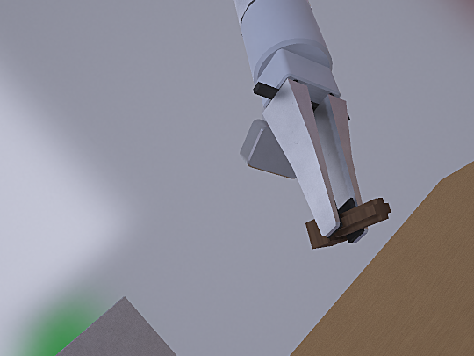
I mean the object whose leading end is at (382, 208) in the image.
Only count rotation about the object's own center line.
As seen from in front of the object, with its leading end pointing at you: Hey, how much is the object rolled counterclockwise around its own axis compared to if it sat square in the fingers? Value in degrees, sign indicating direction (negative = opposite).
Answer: 17
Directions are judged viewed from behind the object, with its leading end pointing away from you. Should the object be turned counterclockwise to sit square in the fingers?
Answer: Yes
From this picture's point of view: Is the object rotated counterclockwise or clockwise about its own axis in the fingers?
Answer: Counterclockwise
